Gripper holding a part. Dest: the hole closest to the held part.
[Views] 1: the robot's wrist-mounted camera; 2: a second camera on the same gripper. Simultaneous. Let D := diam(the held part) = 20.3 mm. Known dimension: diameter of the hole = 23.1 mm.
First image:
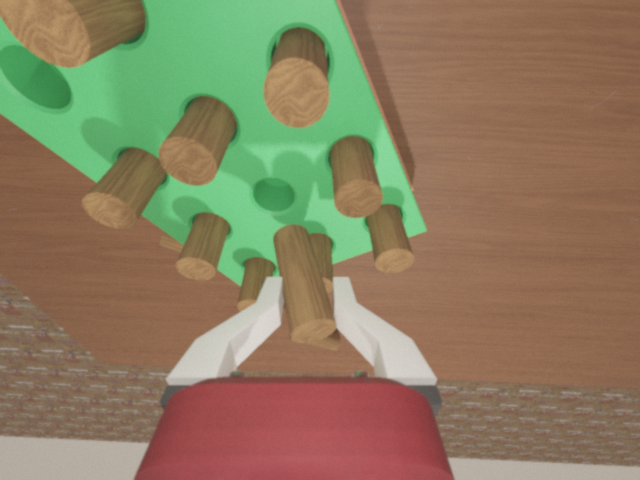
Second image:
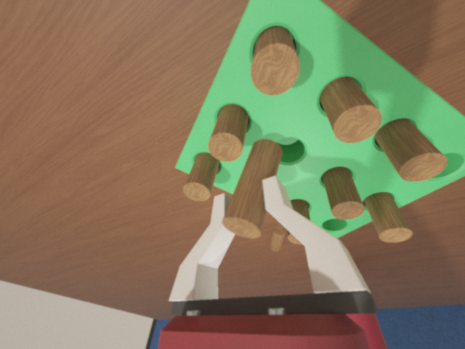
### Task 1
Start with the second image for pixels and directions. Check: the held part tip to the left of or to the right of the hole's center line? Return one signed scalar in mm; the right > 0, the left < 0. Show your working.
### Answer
Tip at [266, 150], hole at [288, 152]
Gap along the axis ≈ 14.1 mm
Pushed straight in, it lands at [267, 139]
Its miss has a component of 21.1 px to the left
Scale that way ≈ 1.42 px/mm
Offset = 21.1 / 1.42 = 14.9 mm
=> -14.9

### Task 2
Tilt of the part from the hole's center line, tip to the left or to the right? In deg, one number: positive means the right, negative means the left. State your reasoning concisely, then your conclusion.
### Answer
Tip at [266, 150]
50 mm back along its center line: [245, 215]
If it were straight, that would be at [264, 212]
The difference has a component of 20.8 px to the left
At about 1.99 px/mm, that's 20.8 / 1.99 = 10.5 mm
Its rear end leans asin(10.5 / 50) = 12° that way, so its tip points to the right
=> 12

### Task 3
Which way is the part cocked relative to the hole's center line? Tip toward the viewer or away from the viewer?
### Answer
Toward

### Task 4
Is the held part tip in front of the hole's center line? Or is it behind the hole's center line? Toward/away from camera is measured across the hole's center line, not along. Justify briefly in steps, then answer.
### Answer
The second image: tip at [266, 150], hole at [288, 152]
The first image: tip at [290, 237], hole at [273, 197]
Let g be the gap along the axis, d the offset away from the second image's camera, and s the offset to the right in the second image
s ≈ -14.9 mm
In the second image it looks -2.4 mm out along the axis: 0.6 g + 0.79 d + 0.06 s = -2.4
In the first image it looks 20.2 mm out along the axis: 0.63 g - 0.77 d - 0.11 s = 20.2
Solving: g = 14.1 mm, d = -12.6 mm
=> In front
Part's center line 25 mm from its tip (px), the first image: [299, 272]
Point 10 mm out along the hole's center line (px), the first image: [271, 209]
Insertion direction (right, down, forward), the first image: [-0.01, -0.73, 0.68]
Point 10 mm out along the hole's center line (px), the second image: [289, 160]
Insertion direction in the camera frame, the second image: [0.14, -0.68, 0.72]
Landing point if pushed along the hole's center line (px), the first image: [292, 220]
